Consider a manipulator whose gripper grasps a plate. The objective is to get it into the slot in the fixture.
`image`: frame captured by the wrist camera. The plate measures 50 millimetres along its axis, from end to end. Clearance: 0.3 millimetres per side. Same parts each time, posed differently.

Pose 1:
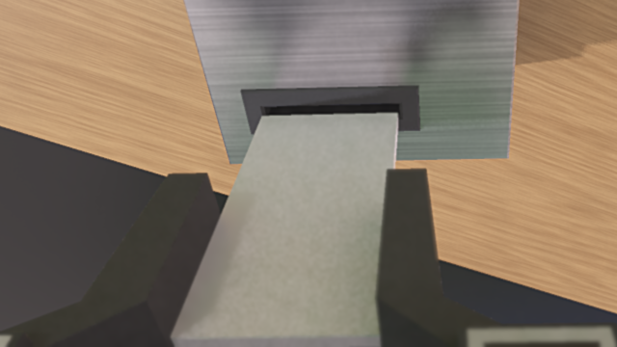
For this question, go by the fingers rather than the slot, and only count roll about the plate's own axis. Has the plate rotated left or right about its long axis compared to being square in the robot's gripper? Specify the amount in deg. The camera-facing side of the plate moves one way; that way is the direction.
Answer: 0 degrees

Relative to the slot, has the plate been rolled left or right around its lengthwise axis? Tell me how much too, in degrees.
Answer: 0 degrees

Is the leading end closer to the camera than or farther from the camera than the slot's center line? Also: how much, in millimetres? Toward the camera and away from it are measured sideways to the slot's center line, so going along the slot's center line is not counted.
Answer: 0 mm

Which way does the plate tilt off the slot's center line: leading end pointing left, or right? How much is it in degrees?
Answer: 0 degrees

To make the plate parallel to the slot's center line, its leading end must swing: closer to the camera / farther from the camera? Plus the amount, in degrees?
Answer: 0 degrees

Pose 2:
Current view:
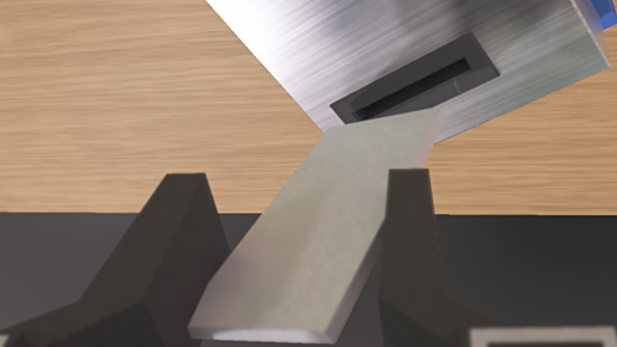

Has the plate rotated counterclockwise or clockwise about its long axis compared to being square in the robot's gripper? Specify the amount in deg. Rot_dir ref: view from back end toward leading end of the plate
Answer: 22 degrees counterclockwise

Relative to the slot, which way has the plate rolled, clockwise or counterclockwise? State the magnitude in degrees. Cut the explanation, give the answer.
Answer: 10 degrees clockwise

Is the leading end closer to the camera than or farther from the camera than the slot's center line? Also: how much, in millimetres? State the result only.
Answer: 4 mm farther

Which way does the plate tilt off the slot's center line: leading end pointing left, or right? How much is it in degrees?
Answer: 9 degrees right

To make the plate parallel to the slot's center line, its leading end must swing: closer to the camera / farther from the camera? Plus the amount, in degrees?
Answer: 3 degrees farther
